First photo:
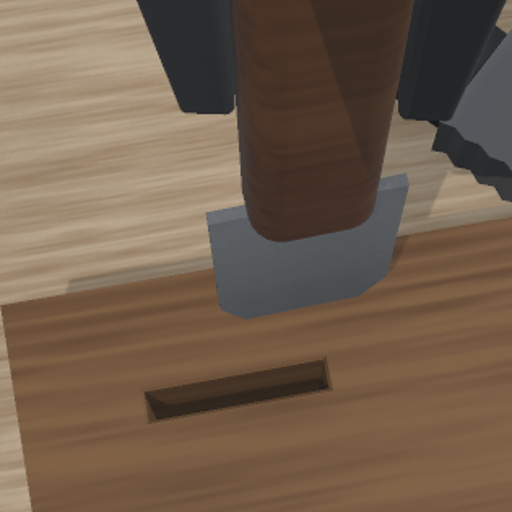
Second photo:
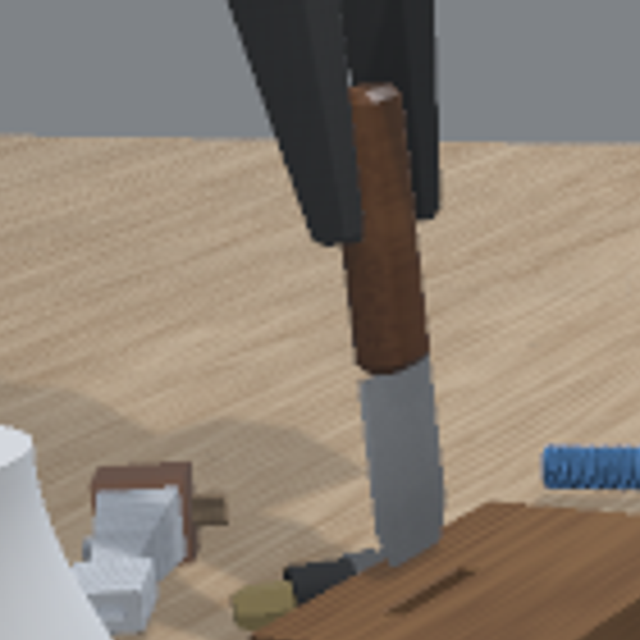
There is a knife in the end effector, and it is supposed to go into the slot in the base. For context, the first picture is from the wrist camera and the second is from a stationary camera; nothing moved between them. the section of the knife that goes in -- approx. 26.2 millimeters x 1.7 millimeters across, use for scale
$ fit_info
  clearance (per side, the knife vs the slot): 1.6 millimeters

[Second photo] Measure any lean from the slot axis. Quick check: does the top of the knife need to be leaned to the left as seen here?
No.

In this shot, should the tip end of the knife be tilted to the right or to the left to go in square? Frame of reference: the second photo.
It should be tilted to the left.

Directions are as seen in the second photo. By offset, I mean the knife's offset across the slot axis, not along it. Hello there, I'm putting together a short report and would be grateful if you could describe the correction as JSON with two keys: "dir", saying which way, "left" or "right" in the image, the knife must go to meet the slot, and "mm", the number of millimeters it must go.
{"dir": "right", "mm": 2.4}

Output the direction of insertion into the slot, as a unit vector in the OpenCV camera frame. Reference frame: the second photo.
[0.08, 0.97, 0.25]

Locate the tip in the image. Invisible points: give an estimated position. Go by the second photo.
(415, 554)

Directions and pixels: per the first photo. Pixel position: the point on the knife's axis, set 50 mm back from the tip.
(310, 162)

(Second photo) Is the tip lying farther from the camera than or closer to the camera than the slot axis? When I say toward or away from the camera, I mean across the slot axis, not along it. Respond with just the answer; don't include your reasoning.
farther

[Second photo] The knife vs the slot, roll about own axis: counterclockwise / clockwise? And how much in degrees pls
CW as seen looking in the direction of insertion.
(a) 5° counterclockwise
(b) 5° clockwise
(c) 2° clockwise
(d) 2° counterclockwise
d

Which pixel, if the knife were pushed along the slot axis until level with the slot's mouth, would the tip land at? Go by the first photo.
(301, 310)

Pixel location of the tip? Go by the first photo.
(301, 305)

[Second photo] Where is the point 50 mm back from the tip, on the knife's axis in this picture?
(388, 319)

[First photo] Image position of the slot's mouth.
(236, 389)

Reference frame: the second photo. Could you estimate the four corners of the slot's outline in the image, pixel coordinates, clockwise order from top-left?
(381, 612), (457, 567), (477, 570), (402, 614)

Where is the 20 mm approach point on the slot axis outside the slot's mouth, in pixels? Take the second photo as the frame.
(422, 496)

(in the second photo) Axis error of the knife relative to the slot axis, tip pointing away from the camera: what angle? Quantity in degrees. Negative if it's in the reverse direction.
-1

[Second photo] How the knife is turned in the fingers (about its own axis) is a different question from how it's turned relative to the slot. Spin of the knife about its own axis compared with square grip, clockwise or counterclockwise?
counterclockwise

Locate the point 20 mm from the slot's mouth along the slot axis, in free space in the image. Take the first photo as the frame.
(232, 356)

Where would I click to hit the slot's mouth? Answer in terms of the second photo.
(430, 590)

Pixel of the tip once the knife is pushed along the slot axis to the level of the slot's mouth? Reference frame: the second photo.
(417, 566)

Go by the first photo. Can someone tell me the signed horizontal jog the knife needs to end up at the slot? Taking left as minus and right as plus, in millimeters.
-10.6 mm

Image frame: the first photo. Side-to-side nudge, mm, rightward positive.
-10.6 mm

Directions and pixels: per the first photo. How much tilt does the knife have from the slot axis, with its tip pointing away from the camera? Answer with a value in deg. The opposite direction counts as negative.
-2
